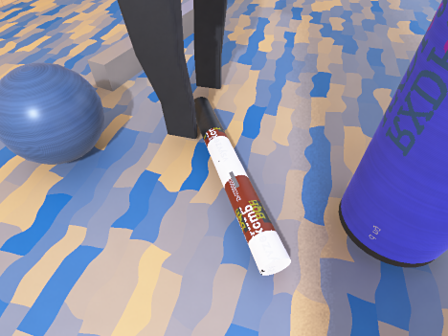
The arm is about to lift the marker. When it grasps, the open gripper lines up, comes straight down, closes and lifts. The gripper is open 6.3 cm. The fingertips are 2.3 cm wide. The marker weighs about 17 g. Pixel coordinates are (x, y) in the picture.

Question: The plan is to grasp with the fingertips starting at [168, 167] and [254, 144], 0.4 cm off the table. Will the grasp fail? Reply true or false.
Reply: false
